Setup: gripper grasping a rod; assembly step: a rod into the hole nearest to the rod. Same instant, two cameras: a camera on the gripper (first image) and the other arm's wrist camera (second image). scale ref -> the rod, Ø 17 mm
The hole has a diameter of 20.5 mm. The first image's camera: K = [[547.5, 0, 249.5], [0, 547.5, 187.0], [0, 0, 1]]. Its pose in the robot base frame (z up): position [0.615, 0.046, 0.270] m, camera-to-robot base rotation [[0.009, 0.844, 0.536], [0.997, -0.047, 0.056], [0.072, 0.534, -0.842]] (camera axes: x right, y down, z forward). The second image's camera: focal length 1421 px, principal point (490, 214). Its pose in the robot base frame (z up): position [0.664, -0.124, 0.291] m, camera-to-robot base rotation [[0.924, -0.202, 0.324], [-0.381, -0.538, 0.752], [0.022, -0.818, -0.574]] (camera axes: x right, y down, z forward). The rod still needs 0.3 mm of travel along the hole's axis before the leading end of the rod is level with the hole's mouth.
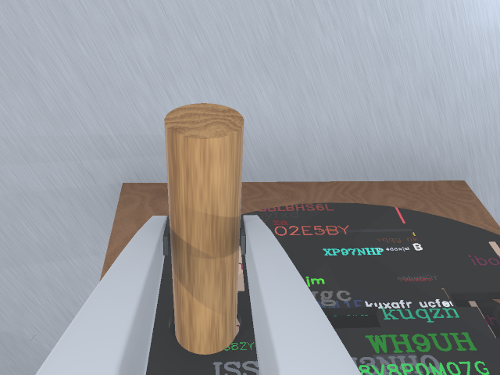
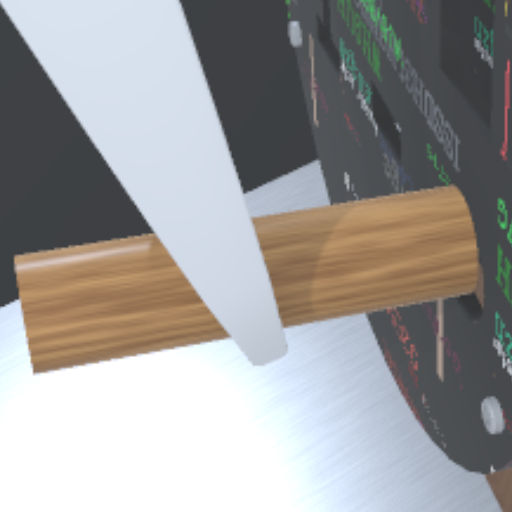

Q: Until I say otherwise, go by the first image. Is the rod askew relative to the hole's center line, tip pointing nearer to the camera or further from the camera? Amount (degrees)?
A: further, 1.2°

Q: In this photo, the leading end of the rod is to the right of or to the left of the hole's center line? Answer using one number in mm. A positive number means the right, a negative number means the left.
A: 0

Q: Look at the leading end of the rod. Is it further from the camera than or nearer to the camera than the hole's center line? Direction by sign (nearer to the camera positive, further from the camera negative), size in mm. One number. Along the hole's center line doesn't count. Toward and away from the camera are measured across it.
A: 4

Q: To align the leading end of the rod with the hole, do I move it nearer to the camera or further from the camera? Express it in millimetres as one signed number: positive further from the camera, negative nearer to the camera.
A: 4
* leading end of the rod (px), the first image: (205, 330)
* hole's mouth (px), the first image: (205, 321)
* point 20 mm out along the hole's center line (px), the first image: (204, 267)
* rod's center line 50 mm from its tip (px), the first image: (204, 178)
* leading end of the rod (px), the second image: (460, 239)
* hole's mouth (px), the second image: (462, 258)
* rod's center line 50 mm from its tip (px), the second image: (130, 296)
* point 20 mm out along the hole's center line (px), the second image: (337, 282)
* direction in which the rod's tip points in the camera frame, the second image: [0.94, -0.16, 0.30]
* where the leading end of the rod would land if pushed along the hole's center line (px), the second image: (462, 239)
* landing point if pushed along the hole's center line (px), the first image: (205, 330)
